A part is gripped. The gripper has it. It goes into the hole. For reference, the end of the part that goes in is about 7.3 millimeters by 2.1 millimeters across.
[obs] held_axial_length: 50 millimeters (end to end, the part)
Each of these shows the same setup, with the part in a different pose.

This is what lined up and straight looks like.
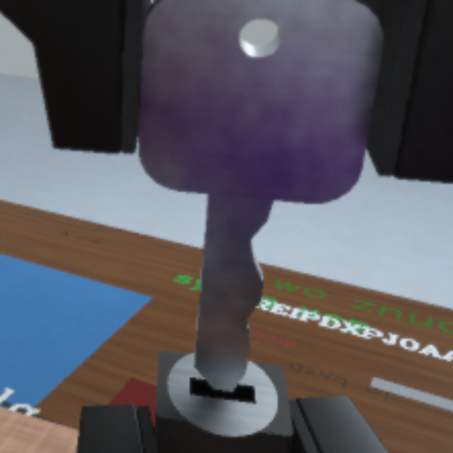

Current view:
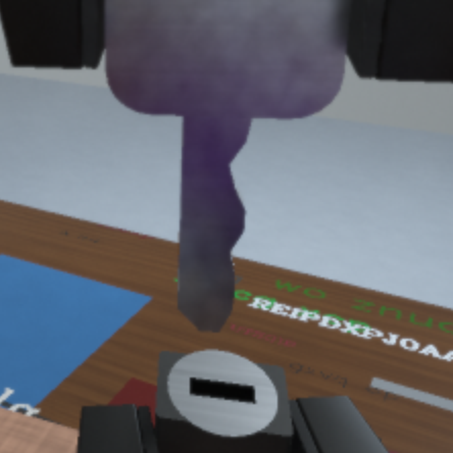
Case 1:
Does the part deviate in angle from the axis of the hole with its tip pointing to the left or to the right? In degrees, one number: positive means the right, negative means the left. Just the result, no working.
2
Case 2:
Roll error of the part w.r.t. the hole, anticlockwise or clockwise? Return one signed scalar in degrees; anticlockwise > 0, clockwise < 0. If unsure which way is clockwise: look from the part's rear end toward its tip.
2
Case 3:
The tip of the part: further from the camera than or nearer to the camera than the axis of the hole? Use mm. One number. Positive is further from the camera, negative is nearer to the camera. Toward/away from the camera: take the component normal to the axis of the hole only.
-2
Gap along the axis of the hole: 12 mm

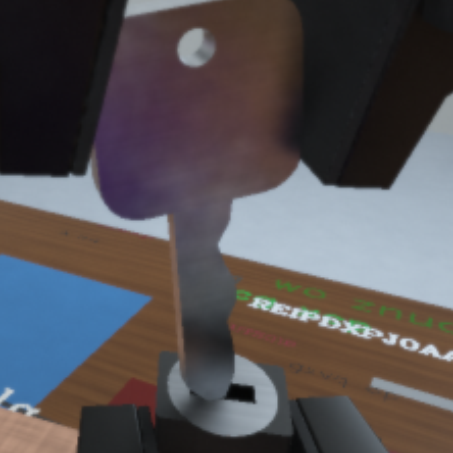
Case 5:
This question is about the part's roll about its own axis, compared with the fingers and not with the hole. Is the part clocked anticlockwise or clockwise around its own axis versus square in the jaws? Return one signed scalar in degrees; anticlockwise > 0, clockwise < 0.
-1
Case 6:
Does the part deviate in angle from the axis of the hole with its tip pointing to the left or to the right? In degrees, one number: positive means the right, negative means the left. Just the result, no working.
7
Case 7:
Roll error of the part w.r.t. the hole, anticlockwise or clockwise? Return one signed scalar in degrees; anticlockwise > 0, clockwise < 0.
23
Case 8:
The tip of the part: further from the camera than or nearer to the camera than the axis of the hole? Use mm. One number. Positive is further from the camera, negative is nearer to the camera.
-1
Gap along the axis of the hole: 0 mm

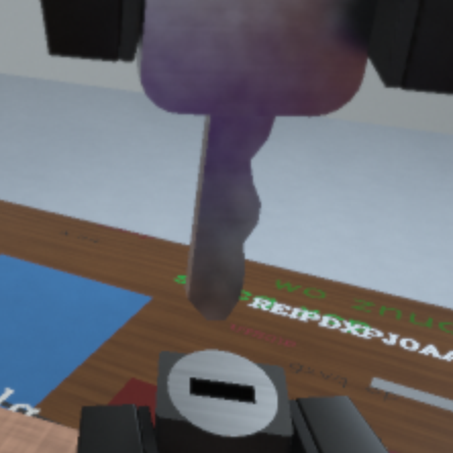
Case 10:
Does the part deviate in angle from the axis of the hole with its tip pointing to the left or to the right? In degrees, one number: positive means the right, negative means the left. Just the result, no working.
-2
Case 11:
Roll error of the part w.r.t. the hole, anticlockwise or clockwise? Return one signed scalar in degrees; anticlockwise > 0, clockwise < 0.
11
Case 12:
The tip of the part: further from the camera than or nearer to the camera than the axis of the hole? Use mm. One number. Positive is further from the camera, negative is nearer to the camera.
1
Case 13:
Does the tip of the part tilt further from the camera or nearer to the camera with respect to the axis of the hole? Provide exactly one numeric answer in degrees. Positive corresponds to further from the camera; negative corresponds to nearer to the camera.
0
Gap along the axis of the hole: 11 mm

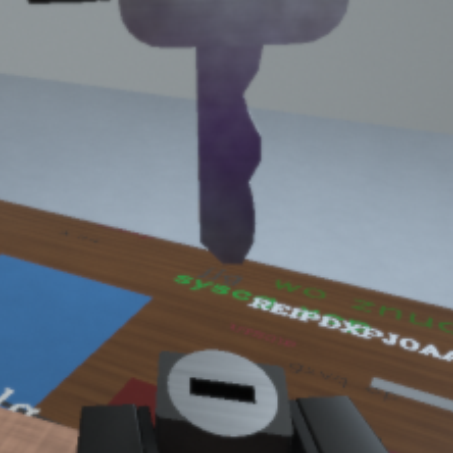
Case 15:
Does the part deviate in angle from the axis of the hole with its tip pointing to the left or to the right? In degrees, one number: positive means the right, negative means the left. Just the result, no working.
5
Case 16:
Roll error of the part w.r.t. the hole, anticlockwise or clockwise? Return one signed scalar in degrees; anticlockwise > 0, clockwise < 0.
2
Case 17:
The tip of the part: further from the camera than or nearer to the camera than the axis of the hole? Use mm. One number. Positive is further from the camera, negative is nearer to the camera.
3
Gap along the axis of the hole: 17 mm

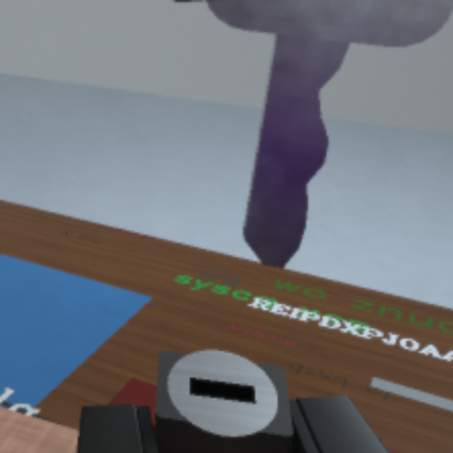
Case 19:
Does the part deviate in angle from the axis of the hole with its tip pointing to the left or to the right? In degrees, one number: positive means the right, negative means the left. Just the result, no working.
-3
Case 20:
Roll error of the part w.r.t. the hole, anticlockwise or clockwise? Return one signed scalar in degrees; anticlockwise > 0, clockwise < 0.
-2
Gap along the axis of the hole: 20 mm
